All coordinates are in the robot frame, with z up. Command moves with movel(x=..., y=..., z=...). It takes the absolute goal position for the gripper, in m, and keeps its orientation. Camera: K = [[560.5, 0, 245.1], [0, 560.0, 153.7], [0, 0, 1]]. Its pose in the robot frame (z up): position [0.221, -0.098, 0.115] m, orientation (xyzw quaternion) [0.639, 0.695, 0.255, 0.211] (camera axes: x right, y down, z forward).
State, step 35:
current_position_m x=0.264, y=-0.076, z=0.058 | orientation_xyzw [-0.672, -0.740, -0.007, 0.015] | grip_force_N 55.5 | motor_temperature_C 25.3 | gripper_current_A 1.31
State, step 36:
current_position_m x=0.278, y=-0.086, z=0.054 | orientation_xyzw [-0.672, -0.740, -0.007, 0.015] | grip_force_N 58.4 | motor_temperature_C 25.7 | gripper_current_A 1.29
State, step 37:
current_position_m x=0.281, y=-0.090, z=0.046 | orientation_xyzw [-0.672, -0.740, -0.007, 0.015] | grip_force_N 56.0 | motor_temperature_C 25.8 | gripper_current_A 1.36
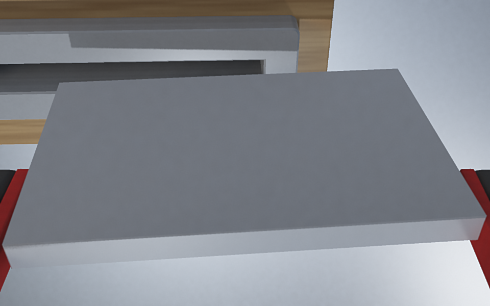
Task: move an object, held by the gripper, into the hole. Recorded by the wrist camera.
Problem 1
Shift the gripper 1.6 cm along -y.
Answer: movel(x=0.281, y=-0.106, z=0.046)
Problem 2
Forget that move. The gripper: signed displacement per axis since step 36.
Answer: x=0.003, y=-0.004, z=-0.008
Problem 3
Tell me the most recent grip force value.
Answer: 56.0 N
